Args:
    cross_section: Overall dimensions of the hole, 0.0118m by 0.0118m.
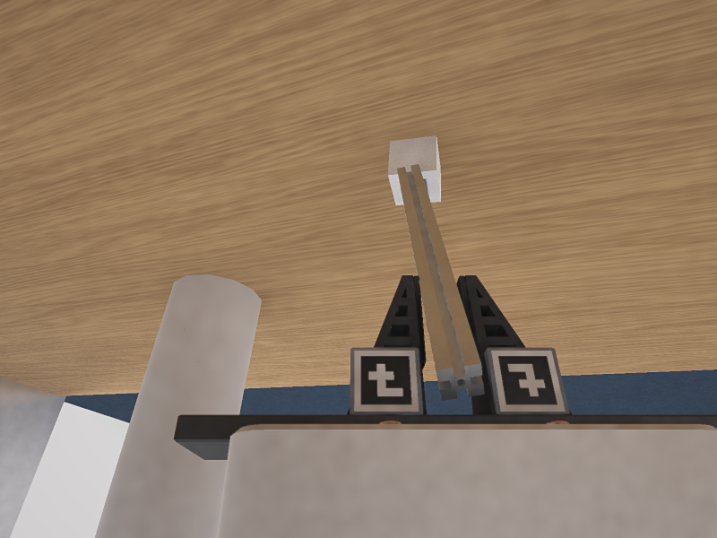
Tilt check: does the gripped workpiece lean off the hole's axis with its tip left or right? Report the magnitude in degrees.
left, 6°

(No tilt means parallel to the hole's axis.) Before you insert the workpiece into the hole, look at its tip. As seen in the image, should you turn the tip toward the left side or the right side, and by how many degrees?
The right side, 6 degrees

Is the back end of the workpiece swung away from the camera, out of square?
No

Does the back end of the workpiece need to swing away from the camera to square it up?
Yes

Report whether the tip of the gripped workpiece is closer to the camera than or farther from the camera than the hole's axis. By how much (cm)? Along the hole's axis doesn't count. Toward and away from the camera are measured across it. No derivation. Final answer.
closer, 1.52 cm

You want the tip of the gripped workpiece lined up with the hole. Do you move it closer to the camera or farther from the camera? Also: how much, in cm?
farther, 1.52 cm

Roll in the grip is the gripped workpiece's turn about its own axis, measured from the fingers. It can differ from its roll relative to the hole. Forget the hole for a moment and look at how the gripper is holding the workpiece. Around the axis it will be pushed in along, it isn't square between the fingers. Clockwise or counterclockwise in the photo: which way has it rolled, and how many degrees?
counterclockwise, 12 degrees

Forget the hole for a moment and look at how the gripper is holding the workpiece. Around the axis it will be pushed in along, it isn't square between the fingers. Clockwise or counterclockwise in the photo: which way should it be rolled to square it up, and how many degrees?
clockwise, 12 degrees

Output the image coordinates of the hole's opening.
(415, 188)

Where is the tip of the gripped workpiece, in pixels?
(409, 176)

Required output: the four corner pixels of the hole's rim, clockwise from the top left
(401, 181), (425, 179), (428, 195), (405, 197)

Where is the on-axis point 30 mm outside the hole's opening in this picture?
(414, 239)

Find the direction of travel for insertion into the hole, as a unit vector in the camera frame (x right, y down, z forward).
[0.08, -0.86, 0.51]

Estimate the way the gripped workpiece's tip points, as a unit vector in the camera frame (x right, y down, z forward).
[0.00, -0.54, 0.84]

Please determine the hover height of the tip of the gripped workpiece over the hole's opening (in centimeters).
0.57 cm

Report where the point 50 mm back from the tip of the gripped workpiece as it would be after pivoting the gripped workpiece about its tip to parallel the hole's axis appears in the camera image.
(406, 269)

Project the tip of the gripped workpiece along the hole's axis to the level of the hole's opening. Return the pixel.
(409, 167)
